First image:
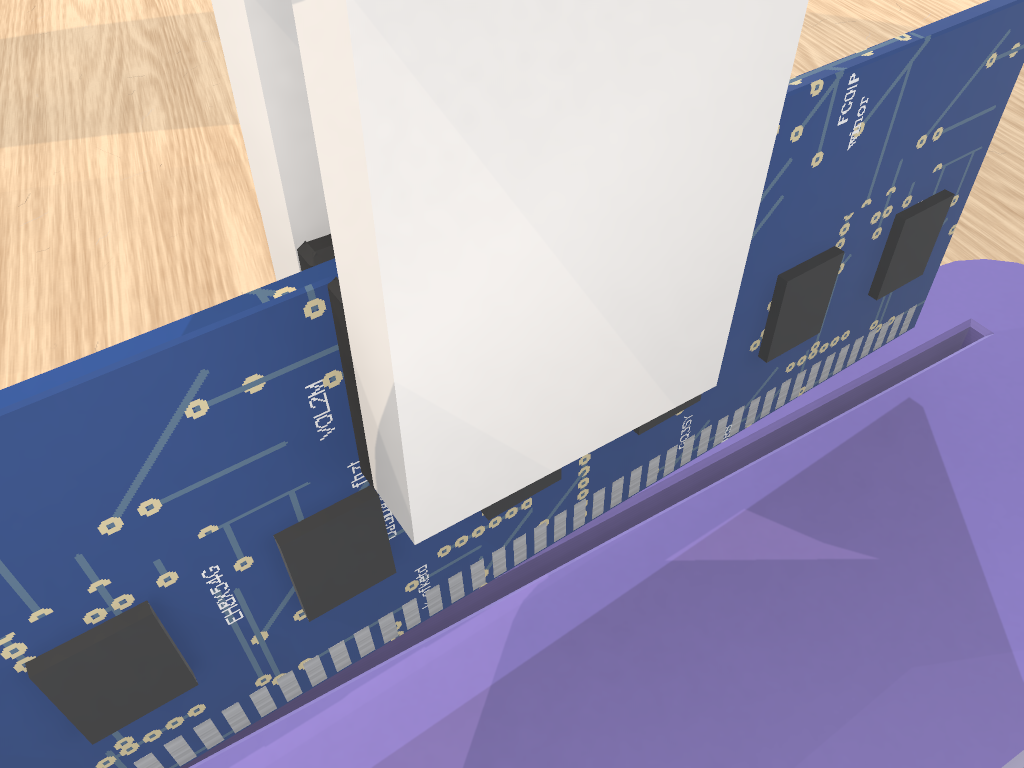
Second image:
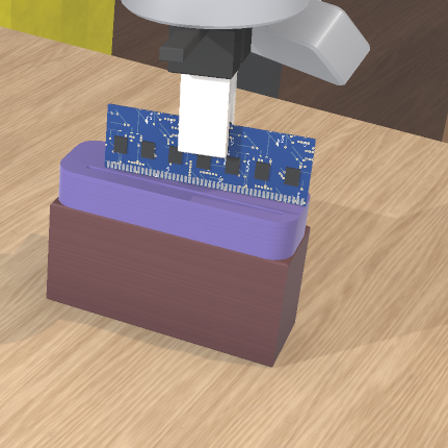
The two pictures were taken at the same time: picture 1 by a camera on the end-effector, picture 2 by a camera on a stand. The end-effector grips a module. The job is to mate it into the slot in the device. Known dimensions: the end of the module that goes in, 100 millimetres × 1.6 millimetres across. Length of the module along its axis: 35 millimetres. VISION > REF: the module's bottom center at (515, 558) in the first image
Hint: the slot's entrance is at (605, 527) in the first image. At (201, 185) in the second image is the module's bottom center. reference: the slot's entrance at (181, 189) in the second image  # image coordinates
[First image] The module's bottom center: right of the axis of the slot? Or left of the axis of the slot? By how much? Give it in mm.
7.8 mm left

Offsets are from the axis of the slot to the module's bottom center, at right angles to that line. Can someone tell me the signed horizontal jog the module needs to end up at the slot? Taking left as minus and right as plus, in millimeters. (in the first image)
+7.8 mm

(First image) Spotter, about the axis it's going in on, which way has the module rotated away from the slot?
Counterclockwise

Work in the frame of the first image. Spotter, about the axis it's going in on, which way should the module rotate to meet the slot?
Clockwise

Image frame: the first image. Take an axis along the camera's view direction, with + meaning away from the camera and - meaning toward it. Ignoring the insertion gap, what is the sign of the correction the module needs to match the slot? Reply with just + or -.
+
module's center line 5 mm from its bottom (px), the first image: (513, 522)
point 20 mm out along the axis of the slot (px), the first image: (615, 371)
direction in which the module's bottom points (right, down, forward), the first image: [0.02, 0.70, 0.71]
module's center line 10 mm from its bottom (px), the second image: (203, 167)
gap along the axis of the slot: 4.2 mm
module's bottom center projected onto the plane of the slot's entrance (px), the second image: (200, 193)
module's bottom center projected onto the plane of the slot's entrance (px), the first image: (516, 584)

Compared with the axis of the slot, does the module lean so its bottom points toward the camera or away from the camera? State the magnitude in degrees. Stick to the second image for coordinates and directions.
0 degrees

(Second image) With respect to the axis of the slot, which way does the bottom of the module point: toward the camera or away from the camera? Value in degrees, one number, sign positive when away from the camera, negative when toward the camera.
0
